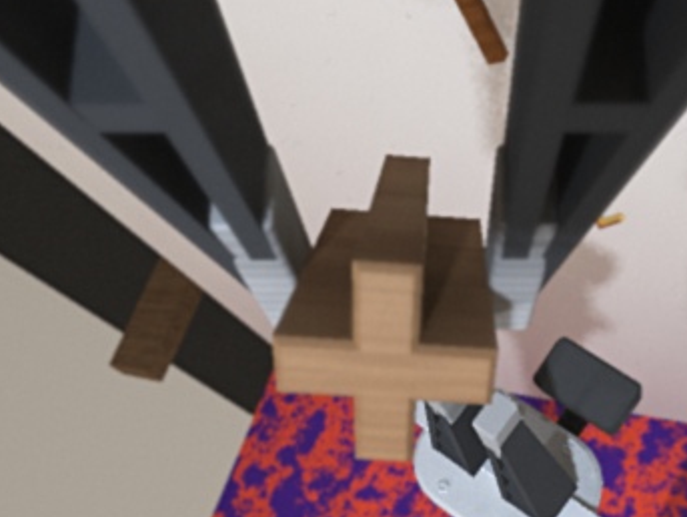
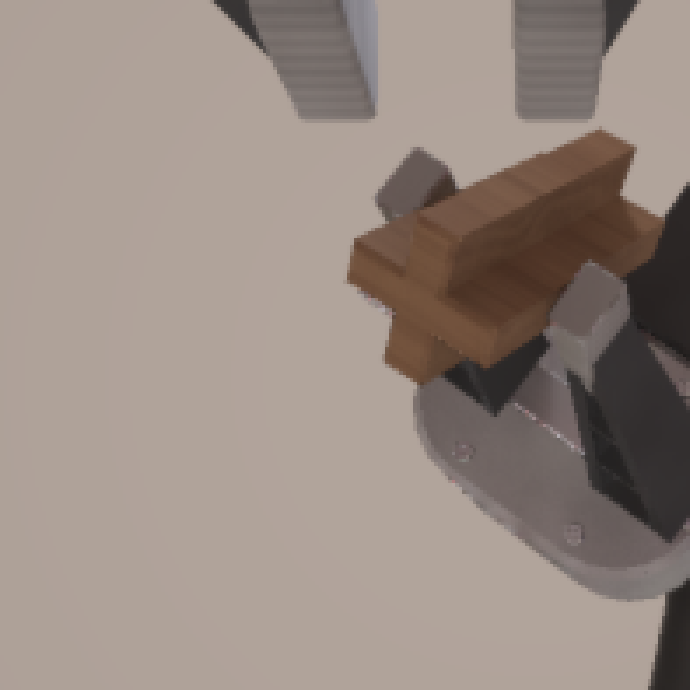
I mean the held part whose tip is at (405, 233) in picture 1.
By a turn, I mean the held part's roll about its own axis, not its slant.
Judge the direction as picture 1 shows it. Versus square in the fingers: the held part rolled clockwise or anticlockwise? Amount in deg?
clockwise, 4°
